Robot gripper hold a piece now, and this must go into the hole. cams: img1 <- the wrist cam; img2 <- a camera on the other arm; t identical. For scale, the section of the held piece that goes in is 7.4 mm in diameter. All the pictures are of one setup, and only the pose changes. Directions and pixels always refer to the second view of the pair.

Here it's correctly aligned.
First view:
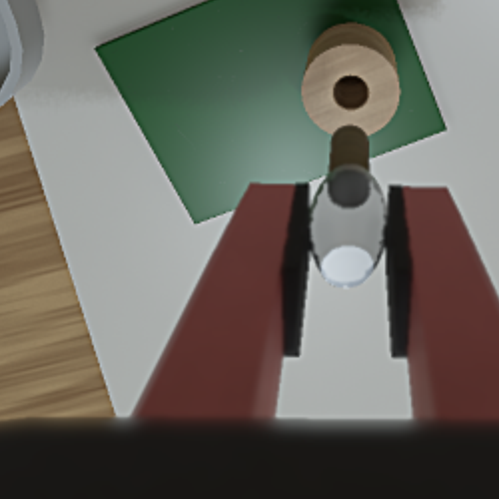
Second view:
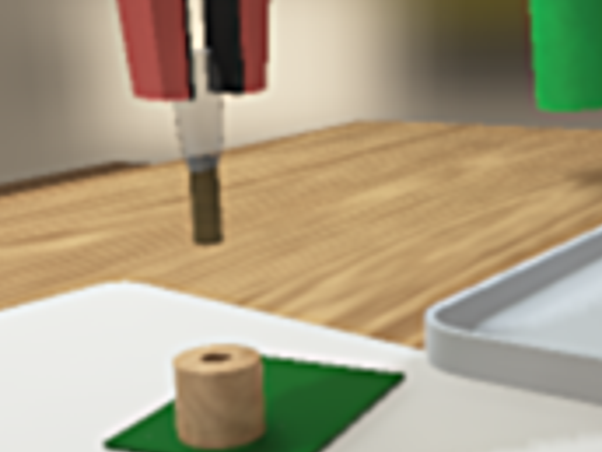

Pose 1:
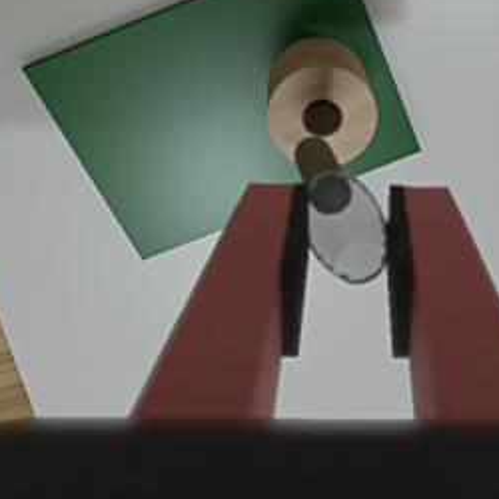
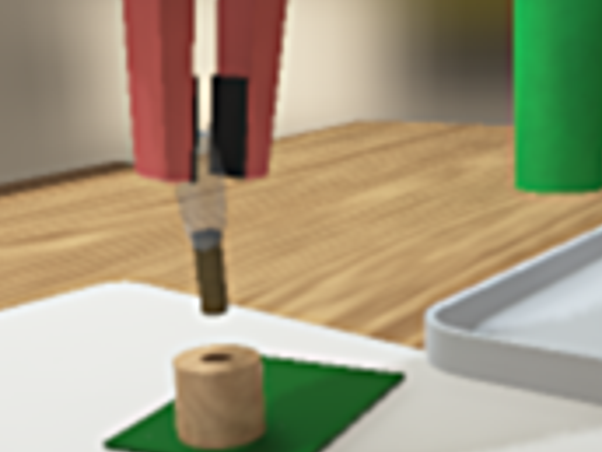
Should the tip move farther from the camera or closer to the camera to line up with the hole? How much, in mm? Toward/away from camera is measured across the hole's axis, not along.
Closer, 3.9 mm
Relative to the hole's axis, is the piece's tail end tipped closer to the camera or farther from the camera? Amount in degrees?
Closer, 7°
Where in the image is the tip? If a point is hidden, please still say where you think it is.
(215, 311)

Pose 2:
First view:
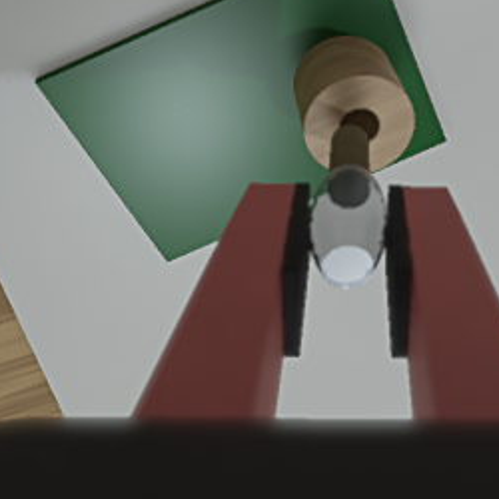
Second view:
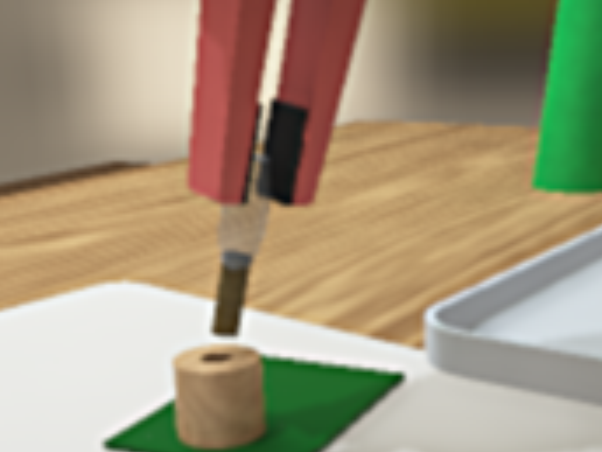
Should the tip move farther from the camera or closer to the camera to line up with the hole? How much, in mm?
Closer, 1.8 mm
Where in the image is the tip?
(224, 334)
